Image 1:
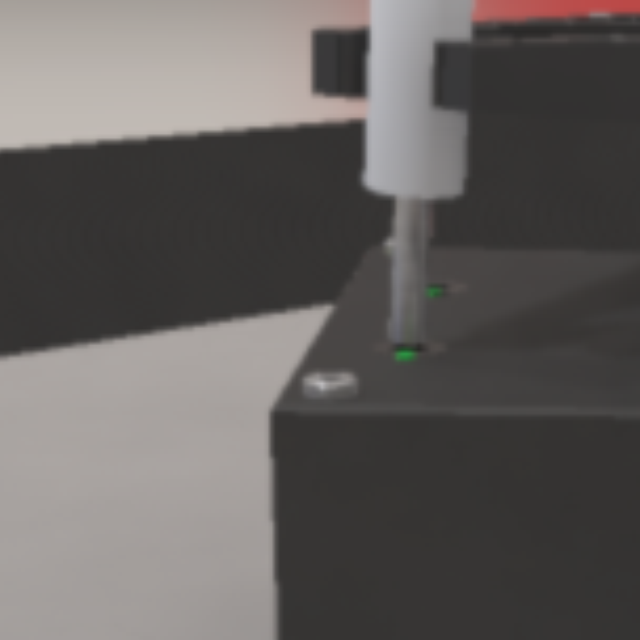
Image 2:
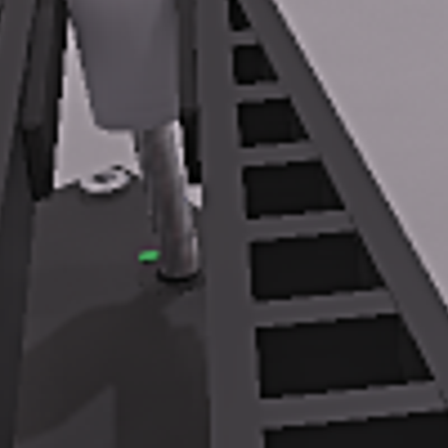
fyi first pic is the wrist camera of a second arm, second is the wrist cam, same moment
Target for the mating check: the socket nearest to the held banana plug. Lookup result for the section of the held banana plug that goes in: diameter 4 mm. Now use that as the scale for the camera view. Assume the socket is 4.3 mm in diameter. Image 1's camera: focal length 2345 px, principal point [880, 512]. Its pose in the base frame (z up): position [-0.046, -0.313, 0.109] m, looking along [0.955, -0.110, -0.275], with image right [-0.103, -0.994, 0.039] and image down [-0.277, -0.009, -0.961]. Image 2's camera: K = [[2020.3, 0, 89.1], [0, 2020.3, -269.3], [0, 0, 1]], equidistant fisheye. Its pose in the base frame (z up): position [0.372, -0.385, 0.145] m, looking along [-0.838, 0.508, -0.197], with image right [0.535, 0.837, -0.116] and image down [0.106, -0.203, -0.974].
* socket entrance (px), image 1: [409, 348]
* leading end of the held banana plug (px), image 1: [407, 344]
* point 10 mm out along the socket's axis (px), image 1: [408, 259]
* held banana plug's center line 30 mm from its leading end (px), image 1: [419, 77]
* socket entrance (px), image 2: [176, 274]
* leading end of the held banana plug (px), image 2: [182, 273]
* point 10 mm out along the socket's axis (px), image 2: [166, 184]
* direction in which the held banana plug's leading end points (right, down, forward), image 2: [0.21, 0.96, 0.17]
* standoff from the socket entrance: 0.3 mm
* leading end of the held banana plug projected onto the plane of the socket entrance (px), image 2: [183, 275]
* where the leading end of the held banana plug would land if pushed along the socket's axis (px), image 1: [407, 347]
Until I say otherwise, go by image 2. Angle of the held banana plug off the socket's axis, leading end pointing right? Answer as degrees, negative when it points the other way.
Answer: +5.2
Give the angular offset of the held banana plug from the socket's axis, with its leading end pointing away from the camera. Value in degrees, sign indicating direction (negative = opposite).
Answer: -1.4
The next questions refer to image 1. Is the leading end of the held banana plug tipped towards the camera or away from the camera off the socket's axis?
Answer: away
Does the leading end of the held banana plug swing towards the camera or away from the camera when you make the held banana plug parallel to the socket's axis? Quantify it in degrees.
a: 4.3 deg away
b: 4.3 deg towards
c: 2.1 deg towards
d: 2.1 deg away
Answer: b
